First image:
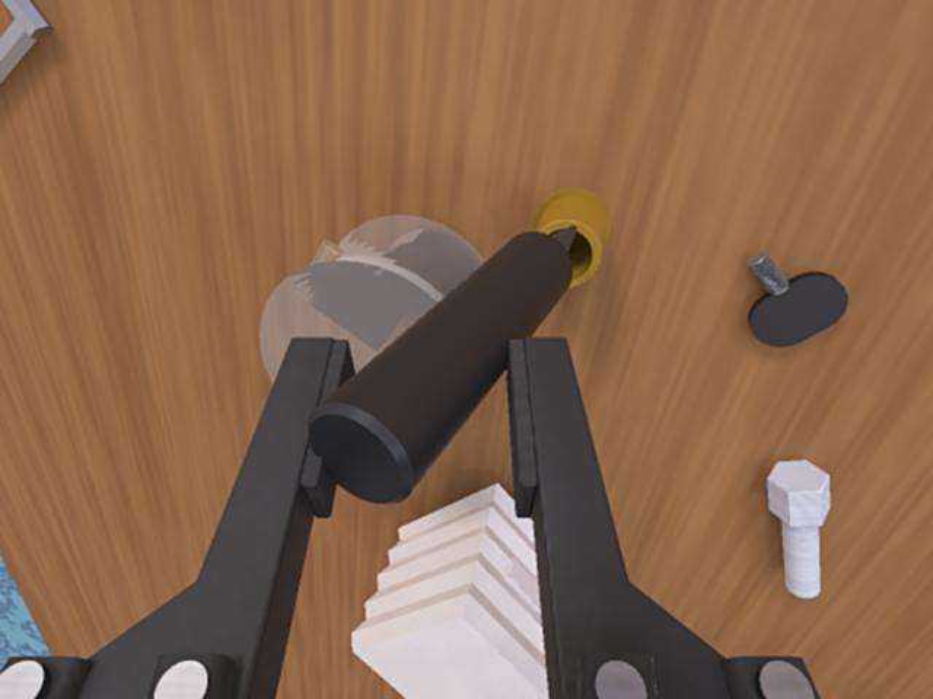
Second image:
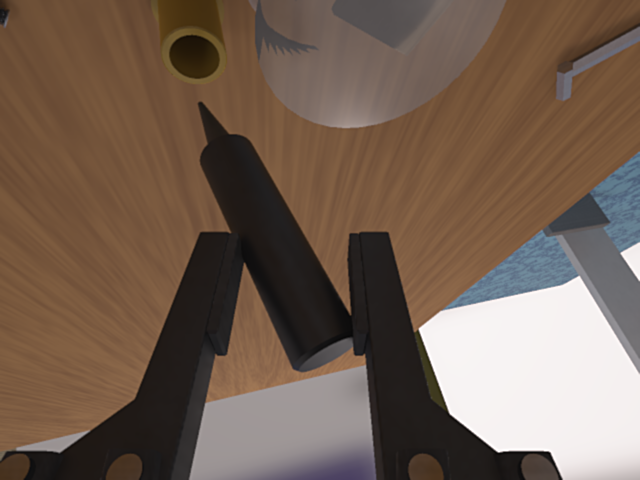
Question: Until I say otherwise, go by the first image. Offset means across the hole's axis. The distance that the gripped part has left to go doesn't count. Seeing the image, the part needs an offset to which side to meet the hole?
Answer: The left

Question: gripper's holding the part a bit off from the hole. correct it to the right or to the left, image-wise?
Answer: to the left

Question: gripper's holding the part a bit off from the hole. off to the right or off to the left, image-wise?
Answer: to the right

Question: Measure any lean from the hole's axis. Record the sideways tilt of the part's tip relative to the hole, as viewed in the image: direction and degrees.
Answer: Right, 13°

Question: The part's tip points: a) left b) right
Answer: b

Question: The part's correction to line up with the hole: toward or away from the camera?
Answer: Away

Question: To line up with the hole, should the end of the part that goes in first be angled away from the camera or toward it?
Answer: away

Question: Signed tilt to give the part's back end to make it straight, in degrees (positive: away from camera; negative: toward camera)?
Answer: -5°
